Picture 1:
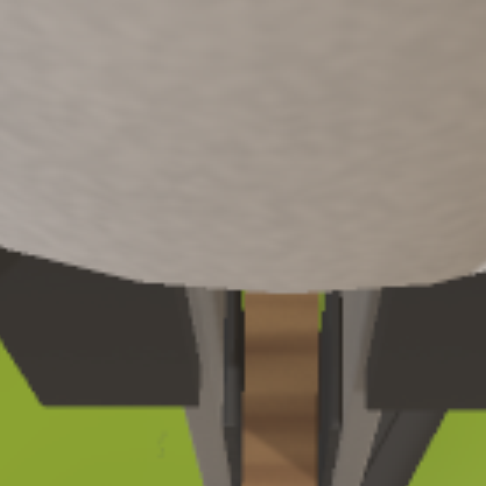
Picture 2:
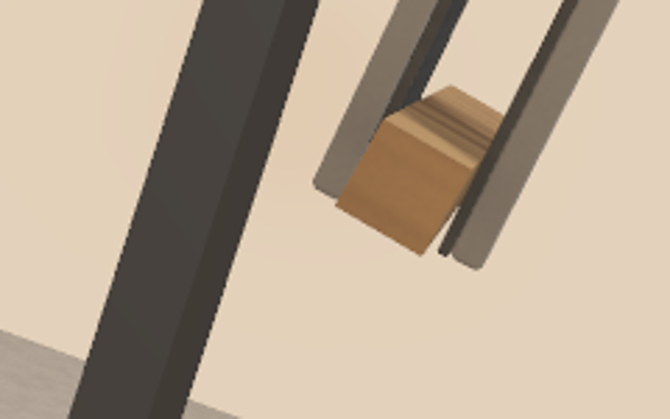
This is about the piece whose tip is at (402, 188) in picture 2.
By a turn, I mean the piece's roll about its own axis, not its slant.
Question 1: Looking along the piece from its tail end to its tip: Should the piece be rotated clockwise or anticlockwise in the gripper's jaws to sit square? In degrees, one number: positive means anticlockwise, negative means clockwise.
-3
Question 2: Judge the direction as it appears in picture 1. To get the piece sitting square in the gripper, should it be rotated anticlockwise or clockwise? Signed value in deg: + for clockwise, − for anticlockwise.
3
